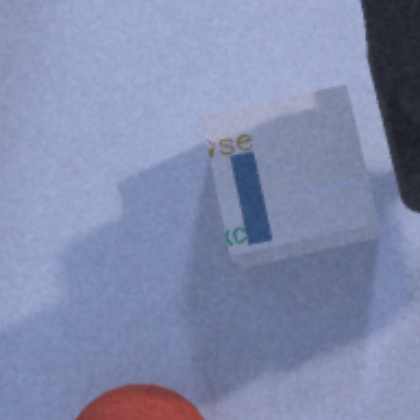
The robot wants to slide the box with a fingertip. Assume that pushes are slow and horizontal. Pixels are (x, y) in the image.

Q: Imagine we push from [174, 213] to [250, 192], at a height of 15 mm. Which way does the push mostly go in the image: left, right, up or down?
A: right

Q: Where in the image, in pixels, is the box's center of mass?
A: [292, 178]

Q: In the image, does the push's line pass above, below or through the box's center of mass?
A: Through it

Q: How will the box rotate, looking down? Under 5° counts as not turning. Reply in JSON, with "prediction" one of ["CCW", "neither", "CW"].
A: {"prediction": "neither"}
